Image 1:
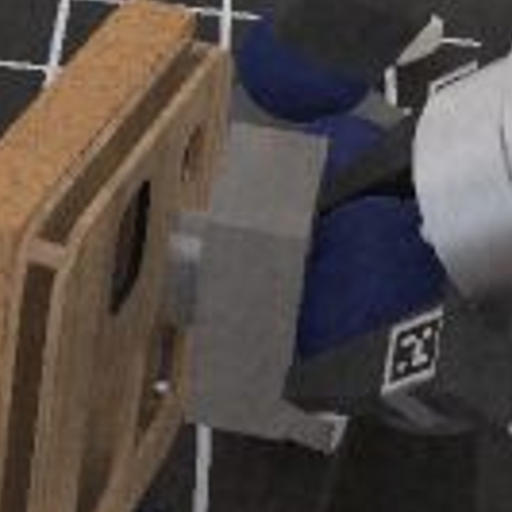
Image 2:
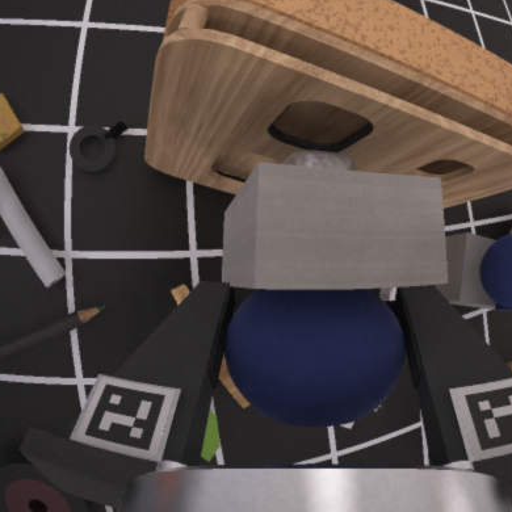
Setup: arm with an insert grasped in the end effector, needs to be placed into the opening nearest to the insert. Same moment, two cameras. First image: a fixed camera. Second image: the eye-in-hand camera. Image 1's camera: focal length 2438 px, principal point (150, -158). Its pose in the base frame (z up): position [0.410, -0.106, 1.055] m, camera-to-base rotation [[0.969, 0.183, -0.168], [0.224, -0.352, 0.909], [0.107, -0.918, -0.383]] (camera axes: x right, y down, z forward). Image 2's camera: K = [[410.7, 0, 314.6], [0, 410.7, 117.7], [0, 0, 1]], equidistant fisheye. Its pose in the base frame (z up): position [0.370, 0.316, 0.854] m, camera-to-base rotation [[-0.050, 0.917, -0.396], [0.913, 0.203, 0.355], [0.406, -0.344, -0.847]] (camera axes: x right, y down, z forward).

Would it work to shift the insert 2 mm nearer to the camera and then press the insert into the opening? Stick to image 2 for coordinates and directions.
No. Swing the insert's rear end 9 degrees to the left and 2 degrees nearer to the camera, pivoting on its tip. Twist it 6 degrees clockwise, as seen from its rear end. Then make that move, and slide it straight in.
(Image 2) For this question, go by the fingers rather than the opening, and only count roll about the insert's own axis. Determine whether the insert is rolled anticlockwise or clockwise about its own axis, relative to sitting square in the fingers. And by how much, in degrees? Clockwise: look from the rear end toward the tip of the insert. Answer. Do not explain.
18 degrees clockwise
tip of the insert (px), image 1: (168, 264)
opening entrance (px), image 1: (130, 248)
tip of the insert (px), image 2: (313, 165)
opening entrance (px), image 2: (317, 130)
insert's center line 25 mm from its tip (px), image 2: (313, 264)
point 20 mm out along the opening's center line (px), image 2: (304, 204)
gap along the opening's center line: 9 mm
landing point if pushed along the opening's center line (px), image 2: (318, 134)
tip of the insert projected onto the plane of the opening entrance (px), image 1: (131, 253)
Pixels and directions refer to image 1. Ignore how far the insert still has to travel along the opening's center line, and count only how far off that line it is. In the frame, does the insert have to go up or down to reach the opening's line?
It has to go up in the frame.
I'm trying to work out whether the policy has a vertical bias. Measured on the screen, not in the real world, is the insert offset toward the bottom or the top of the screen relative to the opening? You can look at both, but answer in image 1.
Bottom
